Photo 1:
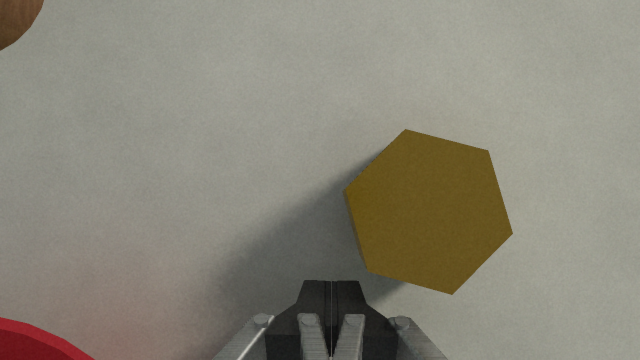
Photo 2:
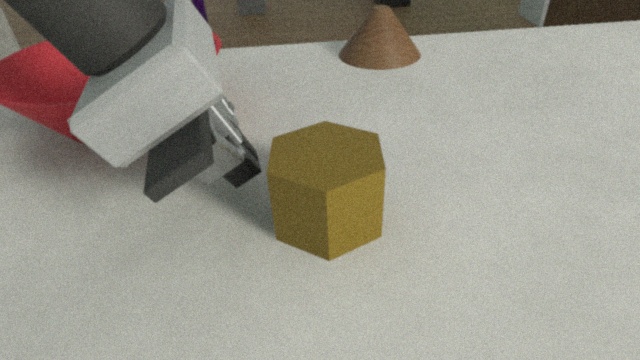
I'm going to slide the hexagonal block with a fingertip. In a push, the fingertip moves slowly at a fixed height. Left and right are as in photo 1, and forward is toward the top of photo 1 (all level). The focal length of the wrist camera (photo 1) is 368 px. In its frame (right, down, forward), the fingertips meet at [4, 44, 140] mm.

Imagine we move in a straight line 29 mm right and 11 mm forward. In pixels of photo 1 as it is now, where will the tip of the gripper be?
[406, 267]

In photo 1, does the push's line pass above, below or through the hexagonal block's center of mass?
Below it

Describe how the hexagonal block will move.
It slides, and turns counterclockwise by about 20° (seen from above).

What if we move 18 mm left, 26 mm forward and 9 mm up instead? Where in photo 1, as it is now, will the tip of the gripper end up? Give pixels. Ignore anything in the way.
[281, 230]
